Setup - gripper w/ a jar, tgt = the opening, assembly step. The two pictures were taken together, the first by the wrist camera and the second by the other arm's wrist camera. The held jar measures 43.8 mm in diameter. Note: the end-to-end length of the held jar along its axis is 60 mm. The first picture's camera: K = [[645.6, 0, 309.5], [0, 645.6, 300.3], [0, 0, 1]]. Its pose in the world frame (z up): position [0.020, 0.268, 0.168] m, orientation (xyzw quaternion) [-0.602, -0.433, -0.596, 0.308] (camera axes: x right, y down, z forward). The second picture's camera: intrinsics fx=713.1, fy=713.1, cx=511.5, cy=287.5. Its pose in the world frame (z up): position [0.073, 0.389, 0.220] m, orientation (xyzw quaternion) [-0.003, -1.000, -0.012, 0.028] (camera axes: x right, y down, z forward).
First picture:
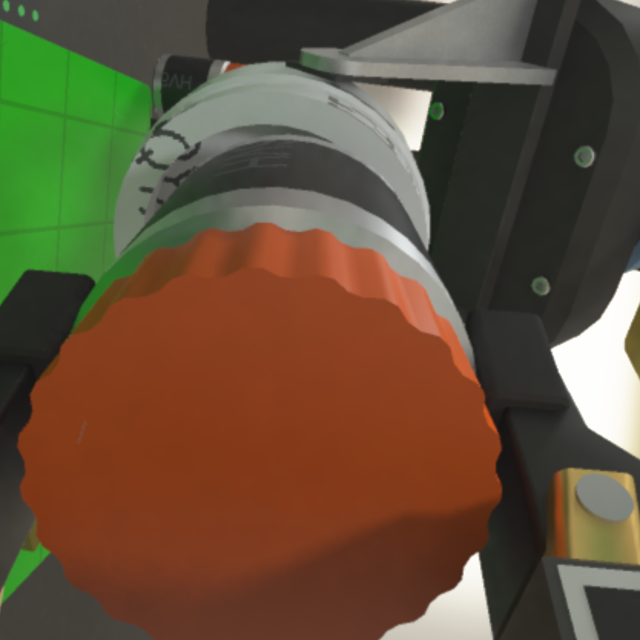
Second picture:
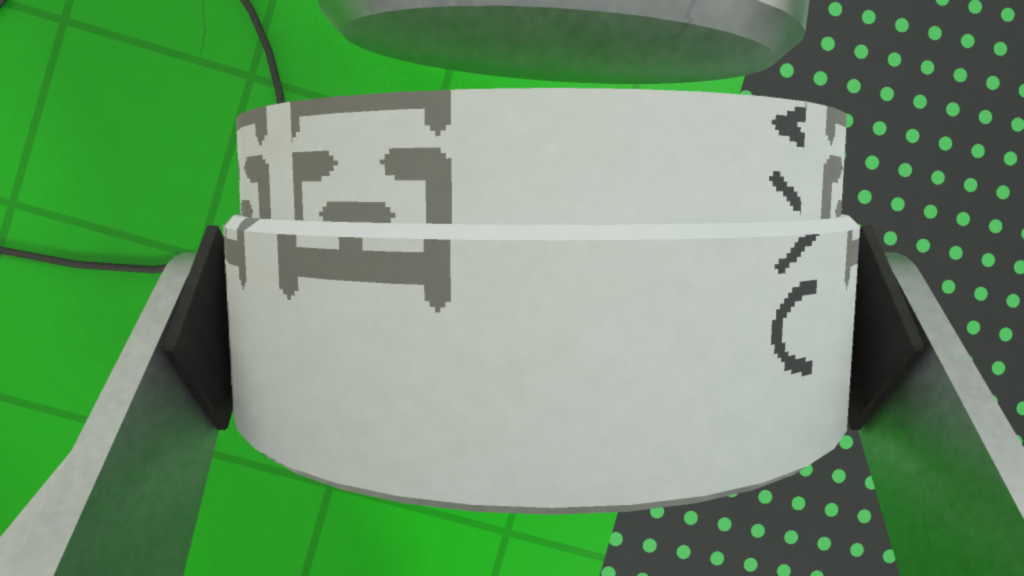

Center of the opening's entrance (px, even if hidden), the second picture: (537, 129)
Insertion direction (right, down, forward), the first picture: [0.05, -0.45, 0.89]
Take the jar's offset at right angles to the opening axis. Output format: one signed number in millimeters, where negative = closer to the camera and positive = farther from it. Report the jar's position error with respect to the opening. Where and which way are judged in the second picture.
-3
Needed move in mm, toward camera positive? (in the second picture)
-3 mm
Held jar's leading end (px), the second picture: (555, 55)
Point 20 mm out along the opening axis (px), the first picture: (256, 303)
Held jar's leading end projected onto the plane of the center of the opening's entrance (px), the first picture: (289, 248)
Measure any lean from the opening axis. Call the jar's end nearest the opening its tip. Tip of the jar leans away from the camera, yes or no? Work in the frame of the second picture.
Yes
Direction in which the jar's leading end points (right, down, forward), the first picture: [0.00, -0.39, 0.92]
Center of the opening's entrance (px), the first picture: (269, 253)
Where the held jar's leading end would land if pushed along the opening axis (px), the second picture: (555, 125)
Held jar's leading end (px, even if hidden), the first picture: (286, 263)
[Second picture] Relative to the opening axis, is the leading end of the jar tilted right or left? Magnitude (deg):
4° left
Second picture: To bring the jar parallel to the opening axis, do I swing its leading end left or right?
Right
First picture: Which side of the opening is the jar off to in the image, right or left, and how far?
Right, 3 mm
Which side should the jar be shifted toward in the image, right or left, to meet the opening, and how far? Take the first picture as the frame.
Left, 3 mm
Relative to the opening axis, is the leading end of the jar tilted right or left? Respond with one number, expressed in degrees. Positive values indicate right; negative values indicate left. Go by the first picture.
-1
